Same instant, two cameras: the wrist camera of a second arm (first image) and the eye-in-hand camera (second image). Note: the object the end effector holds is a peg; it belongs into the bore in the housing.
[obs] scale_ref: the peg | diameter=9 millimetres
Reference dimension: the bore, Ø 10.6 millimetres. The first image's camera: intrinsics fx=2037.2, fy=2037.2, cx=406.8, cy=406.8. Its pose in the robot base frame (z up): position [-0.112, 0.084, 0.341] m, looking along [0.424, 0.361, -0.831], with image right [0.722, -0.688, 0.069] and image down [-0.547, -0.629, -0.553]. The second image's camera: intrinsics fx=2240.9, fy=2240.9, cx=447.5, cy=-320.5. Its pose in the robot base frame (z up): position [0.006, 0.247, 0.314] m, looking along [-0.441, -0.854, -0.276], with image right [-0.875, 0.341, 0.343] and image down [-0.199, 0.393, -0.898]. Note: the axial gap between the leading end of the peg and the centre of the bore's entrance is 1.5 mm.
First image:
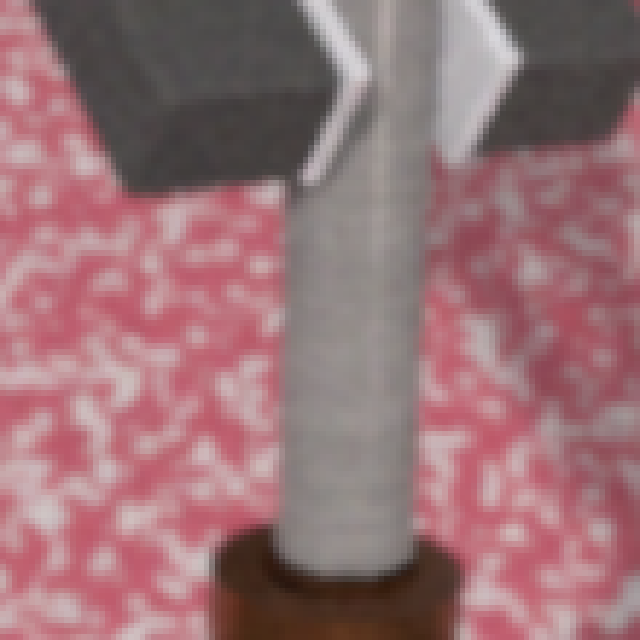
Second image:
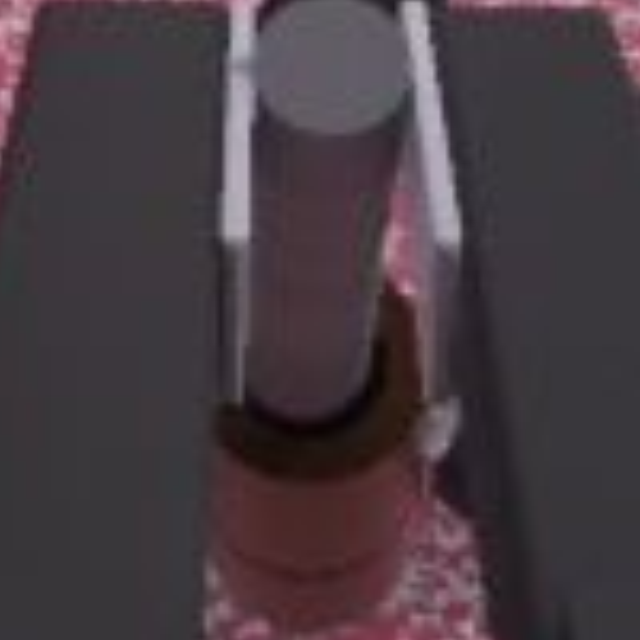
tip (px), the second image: (304, 355)
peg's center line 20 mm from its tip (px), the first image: (354, 251)
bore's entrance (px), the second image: (311, 364)
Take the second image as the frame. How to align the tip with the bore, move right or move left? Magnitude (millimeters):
0.5 mm right
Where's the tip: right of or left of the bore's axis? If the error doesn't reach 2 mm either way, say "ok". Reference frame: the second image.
ok
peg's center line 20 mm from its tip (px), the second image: (317, 224)
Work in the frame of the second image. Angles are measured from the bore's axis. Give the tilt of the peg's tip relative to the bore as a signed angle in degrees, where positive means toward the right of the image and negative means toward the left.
-2°
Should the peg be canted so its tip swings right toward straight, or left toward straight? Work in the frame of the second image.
Right
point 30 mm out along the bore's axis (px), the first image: (367, 115)
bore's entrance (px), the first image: (337, 566)
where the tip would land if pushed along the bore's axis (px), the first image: (344, 565)
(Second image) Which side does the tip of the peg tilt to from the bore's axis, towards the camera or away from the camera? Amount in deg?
0°
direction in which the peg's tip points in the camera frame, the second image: [-0.09, 0.64, 0.76]
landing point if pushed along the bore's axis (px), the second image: (304, 364)
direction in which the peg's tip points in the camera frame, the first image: [-0.04, 0.93, 0.36]
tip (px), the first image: (345, 544)
